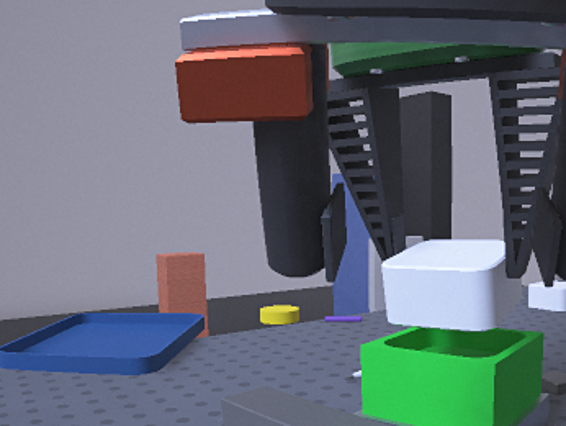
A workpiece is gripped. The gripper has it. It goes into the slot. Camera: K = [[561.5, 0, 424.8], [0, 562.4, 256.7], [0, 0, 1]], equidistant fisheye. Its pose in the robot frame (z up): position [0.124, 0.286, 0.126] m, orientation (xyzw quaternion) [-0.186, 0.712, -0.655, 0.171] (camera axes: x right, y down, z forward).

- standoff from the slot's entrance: 12.8 mm

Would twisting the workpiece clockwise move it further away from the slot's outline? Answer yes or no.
No

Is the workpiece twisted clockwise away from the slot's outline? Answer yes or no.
No
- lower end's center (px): (457, 309)

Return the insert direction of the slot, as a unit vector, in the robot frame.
[0.00, 0.00, -1.00]

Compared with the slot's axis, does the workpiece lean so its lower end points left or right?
right

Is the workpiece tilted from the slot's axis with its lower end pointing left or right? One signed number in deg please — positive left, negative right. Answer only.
-4
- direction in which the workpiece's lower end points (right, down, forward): [0.08, 0.97, 0.23]
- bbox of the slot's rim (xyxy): [374, 323, 532, 360]

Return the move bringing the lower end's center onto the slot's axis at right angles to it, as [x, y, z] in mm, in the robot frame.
[0.4, -1.1, 0.0]
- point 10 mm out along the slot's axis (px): (457, 315)
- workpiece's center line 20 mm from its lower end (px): (453, 262)
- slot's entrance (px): (457, 339)

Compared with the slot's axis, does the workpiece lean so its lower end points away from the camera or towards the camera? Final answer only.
away

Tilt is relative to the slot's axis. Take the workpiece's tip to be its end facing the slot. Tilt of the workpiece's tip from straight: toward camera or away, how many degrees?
Away, 9°
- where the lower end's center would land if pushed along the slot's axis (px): (456, 339)

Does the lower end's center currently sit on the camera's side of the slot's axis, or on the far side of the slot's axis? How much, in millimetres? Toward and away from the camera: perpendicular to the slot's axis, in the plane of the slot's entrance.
Hard to tell from this view: somewhere between 6.0 mm to the camera's side and 7.0 mm to the far side. I'd look again from closer, or from another side.
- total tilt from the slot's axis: 10 degrees
